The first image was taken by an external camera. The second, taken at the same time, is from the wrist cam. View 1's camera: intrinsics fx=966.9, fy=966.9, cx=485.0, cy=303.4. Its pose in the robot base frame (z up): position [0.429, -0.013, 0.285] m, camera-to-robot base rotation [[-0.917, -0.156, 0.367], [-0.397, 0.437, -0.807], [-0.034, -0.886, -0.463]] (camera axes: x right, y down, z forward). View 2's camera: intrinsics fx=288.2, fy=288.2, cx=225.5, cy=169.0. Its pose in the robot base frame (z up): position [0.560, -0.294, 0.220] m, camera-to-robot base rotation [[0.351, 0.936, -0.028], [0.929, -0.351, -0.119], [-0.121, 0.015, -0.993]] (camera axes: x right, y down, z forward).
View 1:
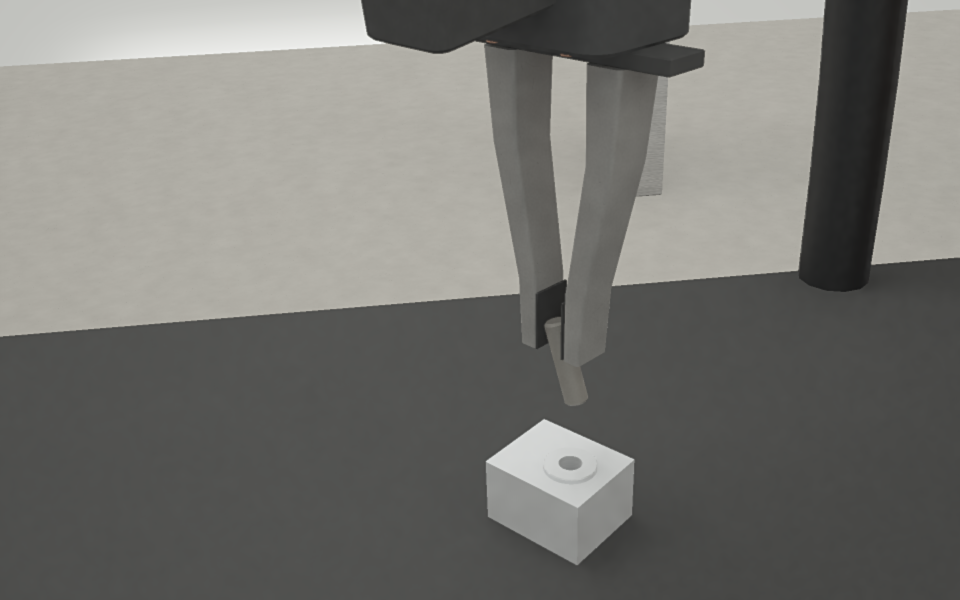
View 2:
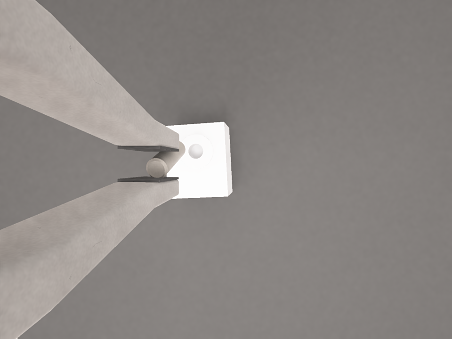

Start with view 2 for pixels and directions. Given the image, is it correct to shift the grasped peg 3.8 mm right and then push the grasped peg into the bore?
No. Tilt the grasped peg's tail end 18 deg up in the image, pivoting on its tip. Then make that move, and guide it straight in.
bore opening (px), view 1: (570, 462)
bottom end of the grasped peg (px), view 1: (577, 401)
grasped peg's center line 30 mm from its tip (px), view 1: (559, 335)
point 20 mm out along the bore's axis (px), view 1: (570, 424)
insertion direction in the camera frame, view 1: [0.03, 0.89, 0.46]
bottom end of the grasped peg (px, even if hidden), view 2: (177, 148)
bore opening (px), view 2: (195, 151)
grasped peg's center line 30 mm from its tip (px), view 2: (160, 164)
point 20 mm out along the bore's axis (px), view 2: (188, 149)
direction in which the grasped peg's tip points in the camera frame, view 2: [0.10, -0.32, 0.94]
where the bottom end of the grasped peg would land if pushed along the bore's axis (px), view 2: (190, 151)
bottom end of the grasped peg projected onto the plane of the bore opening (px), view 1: (576, 459)
